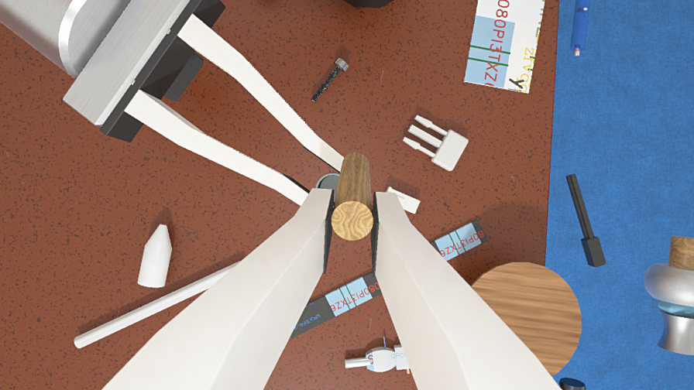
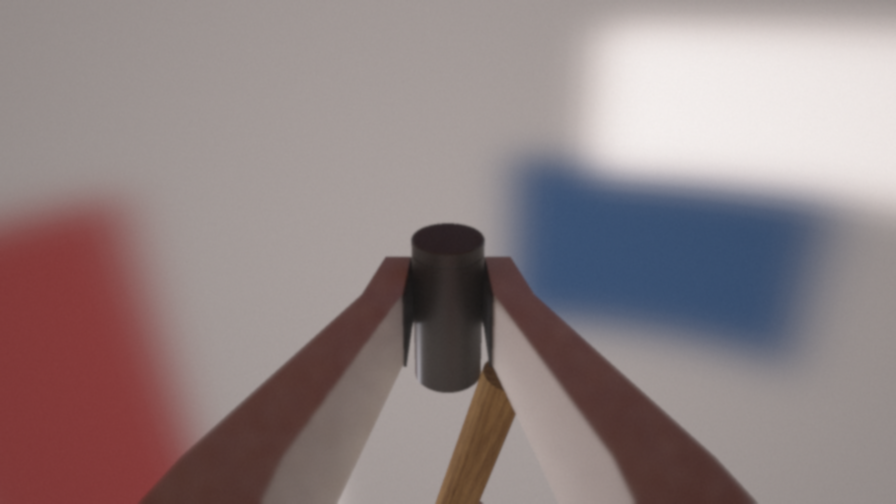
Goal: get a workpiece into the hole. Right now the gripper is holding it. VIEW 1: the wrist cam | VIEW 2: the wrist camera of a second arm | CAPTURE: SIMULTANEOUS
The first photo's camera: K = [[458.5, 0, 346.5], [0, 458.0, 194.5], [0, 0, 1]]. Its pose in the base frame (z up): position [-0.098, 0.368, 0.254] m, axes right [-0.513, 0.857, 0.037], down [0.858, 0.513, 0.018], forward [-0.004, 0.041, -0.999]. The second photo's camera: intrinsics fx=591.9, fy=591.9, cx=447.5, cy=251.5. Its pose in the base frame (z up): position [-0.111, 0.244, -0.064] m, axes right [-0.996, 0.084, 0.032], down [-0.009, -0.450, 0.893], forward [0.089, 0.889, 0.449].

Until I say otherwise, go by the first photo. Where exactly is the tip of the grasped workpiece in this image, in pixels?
(355,165)
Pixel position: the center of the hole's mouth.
(332,190)
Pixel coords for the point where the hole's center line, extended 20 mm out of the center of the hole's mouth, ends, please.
(332,192)
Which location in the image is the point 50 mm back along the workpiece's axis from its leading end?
(353,195)
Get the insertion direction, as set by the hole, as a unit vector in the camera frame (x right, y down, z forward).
[-0.02, -0.04, 1.00]
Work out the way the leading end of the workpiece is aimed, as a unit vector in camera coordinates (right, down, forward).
[0.03, -0.28, 0.96]
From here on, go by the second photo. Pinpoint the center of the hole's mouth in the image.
(447,372)
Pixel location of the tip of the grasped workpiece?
(506,374)
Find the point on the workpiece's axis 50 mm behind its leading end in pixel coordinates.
(462,487)
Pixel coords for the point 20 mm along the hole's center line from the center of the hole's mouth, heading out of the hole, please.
(447,429)
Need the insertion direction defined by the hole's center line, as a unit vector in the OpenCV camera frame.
[0.00, -0.89, -0.45]
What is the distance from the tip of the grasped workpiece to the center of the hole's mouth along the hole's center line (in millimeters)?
2.1 mm
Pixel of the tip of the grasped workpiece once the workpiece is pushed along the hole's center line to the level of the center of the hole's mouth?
(506,368)
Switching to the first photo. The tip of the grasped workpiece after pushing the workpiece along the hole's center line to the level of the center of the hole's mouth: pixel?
(355,166)
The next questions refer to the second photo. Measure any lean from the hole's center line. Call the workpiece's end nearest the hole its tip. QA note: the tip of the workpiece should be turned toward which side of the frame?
Left
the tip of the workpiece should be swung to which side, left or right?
left
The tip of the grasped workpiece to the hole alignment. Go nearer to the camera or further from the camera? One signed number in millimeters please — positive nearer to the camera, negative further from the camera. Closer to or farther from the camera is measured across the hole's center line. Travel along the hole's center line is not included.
2.8
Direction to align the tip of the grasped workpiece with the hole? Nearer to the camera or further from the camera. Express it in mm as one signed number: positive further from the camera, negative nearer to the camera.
-2.8
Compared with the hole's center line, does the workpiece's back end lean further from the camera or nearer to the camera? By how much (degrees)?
Further, 5°
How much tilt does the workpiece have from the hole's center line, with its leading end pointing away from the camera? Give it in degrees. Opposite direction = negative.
-5
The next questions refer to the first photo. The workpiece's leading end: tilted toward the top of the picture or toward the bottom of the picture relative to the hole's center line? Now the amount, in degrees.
Up, 14°
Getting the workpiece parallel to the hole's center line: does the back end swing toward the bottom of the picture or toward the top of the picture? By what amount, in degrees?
Up, 14°
